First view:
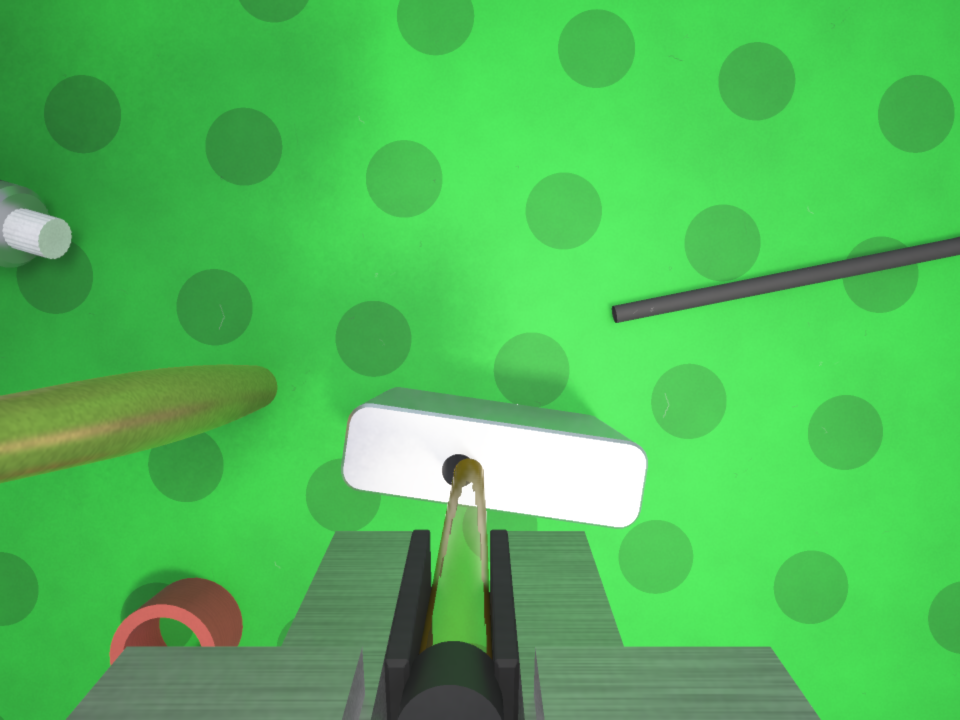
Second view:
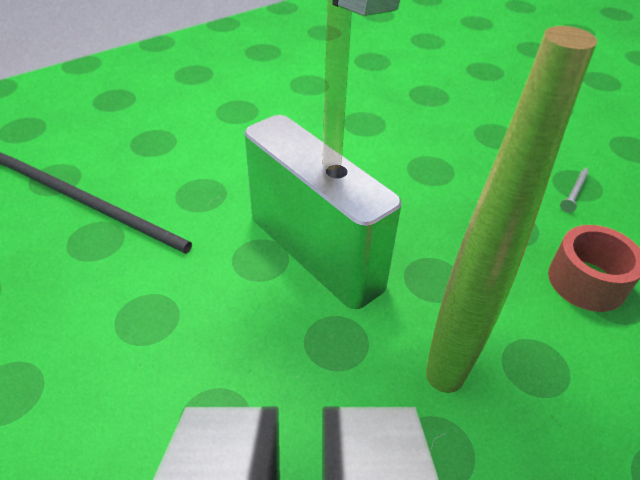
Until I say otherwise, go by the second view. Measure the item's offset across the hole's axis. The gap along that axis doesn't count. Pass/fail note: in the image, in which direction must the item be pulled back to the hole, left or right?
Right

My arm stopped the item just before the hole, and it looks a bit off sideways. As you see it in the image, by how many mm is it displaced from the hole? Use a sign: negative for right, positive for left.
+2.2 mm

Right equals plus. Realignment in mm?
2.2 mm

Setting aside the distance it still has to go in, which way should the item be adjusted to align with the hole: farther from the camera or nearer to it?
Nearer

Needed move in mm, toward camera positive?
1.9 mm

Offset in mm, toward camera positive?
-1.9 mm
